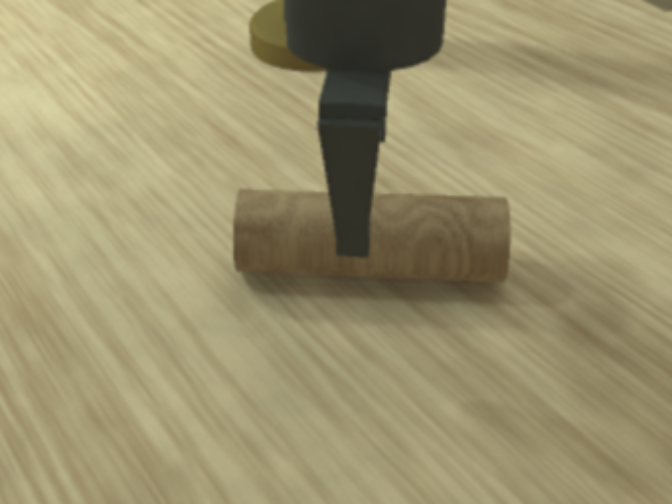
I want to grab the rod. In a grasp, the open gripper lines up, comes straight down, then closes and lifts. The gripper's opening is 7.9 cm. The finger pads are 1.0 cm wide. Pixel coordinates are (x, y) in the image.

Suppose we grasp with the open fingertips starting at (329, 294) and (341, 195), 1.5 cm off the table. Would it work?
Yes.
